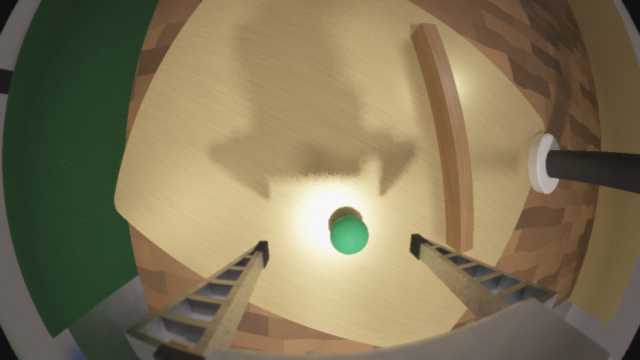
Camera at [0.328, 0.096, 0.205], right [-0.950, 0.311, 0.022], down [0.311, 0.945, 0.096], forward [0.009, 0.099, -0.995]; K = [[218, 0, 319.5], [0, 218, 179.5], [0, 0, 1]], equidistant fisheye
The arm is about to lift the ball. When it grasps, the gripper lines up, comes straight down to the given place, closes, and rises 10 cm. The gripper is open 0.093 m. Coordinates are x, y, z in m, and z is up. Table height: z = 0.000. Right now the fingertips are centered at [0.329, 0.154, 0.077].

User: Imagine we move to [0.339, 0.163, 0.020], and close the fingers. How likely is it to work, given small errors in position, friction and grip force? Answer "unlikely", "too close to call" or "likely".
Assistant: likely

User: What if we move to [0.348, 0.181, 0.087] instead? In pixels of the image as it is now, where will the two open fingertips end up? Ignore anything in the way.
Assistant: [255, 296] and [395, 290]

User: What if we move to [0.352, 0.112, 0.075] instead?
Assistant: [215, 197] and [360, 194]

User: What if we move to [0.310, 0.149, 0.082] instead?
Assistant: [293, 236] and [435, 227]

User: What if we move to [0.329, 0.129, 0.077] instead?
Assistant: [254, 213] and [402, 208]
